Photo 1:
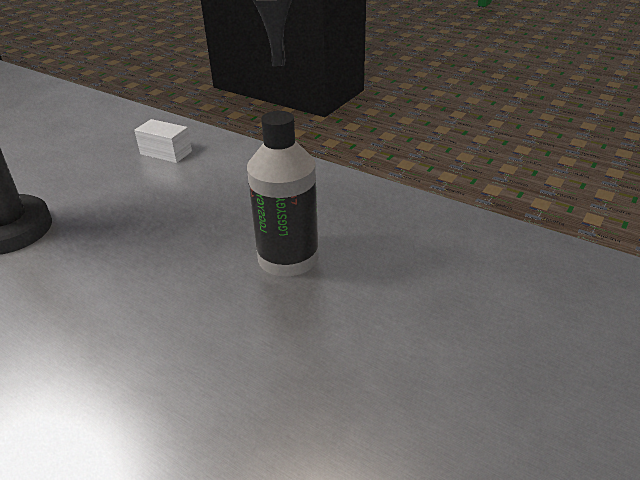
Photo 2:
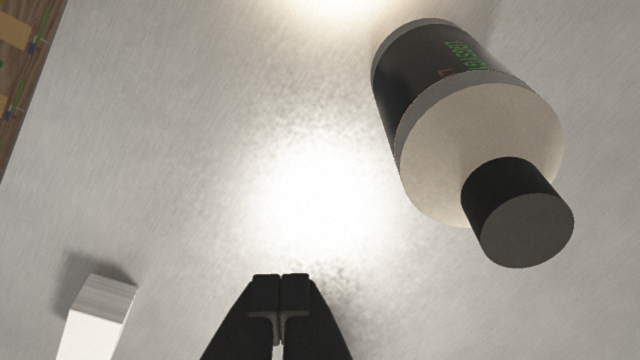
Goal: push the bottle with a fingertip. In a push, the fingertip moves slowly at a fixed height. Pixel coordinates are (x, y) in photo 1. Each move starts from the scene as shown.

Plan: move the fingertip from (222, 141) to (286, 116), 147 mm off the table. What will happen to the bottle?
It starts to tip over.

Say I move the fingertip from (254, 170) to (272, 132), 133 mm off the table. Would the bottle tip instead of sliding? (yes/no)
yes
